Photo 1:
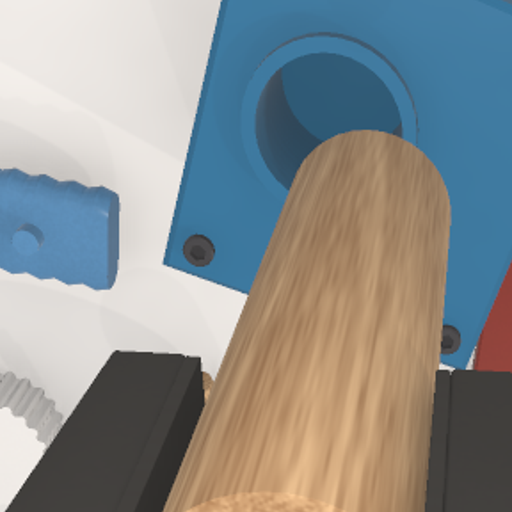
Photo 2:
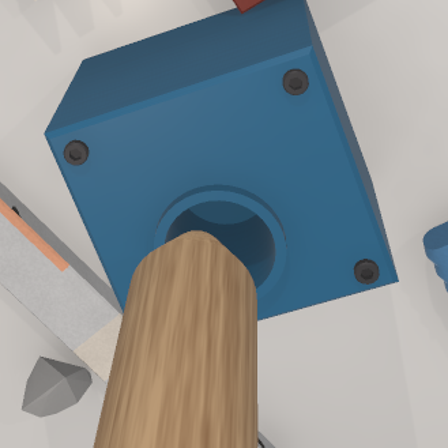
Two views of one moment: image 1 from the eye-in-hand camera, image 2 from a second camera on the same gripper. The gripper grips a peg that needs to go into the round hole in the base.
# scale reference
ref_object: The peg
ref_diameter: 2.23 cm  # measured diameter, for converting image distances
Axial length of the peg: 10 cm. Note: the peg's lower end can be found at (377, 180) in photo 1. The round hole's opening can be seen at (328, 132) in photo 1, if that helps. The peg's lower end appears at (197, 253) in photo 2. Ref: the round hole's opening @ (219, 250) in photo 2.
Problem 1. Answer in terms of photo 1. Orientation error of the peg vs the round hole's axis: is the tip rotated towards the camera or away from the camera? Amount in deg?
0°
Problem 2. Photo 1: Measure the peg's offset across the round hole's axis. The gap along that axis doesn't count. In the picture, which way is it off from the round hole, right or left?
right
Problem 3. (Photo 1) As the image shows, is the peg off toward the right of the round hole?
Yes
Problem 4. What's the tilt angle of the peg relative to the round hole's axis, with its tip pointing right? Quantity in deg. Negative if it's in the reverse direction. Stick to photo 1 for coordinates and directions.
0
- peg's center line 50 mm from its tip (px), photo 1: (343, 331)
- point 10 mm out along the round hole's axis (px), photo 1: (321, 153)
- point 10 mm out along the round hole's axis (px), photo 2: (217, 279)
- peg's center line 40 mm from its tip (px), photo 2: (180, 409)
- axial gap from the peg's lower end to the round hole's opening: 14.2 mm
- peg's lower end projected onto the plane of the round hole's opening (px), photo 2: (201, 214)
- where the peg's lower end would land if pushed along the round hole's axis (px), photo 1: (384, 150)
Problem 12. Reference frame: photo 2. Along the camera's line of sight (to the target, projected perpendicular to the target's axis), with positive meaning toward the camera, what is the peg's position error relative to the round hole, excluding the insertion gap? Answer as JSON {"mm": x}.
{"mm": 7.8}
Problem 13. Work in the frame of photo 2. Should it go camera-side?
No.
